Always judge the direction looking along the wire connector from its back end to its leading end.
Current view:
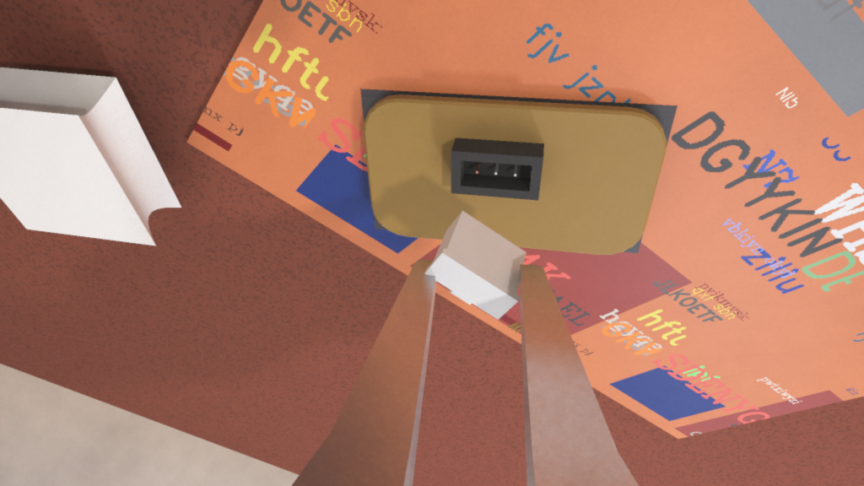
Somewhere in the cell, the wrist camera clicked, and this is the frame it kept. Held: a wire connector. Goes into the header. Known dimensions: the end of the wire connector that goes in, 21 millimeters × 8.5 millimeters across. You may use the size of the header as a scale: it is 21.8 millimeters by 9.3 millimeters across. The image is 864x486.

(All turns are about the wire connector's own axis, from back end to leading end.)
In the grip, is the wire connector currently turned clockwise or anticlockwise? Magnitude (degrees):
clockwise, 31 degrees
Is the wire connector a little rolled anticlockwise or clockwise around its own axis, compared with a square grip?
clockwise
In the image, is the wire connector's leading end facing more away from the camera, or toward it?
away
